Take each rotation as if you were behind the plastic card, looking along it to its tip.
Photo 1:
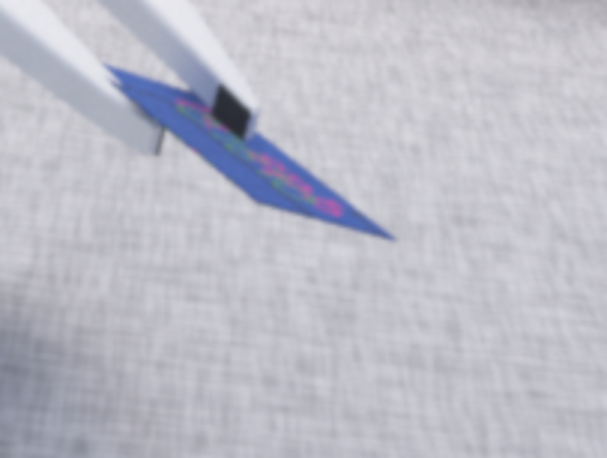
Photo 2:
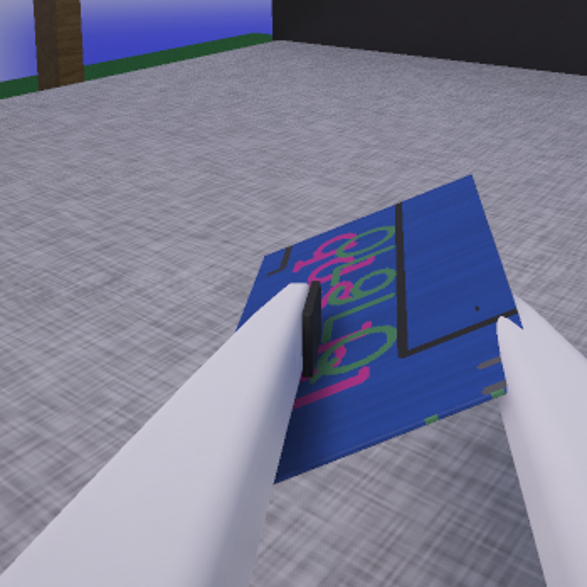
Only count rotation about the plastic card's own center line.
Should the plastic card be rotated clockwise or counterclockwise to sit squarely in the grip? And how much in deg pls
21 degrees clockwise

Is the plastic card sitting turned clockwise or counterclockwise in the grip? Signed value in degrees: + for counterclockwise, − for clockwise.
+21
